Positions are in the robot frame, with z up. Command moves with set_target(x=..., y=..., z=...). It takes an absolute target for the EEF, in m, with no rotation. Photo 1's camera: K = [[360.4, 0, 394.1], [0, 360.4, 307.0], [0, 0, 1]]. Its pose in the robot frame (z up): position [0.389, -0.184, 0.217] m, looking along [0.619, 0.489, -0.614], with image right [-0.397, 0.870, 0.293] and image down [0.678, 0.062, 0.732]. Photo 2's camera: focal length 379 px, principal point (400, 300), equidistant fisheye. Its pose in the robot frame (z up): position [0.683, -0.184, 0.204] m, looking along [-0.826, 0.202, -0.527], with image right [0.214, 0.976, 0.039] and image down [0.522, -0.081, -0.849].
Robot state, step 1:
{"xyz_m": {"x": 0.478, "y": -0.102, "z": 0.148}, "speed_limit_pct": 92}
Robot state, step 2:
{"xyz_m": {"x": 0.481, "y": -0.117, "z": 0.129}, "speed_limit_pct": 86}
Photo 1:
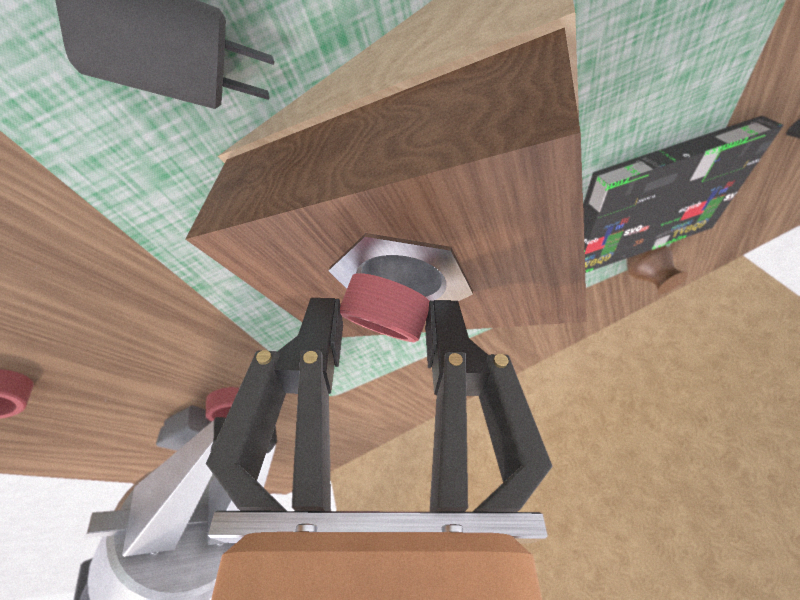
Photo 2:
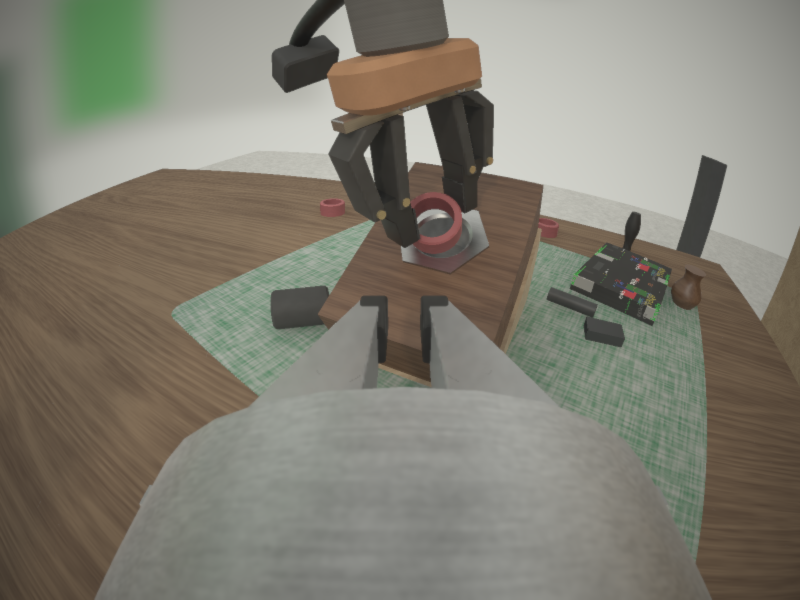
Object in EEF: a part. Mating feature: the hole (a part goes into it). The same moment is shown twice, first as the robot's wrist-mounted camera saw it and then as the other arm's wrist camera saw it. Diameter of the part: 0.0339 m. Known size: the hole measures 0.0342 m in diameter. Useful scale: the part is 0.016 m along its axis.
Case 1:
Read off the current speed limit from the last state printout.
86%
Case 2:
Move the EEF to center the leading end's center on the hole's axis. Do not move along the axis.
set_target(x=0.482, y=-0.113, z=0.130)
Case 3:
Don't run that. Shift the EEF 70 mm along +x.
set_target(x=0.551, y=-0.117, z=0.129)
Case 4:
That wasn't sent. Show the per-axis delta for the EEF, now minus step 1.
{"x": 0.003, "y": -0.015, "z": -0.019}
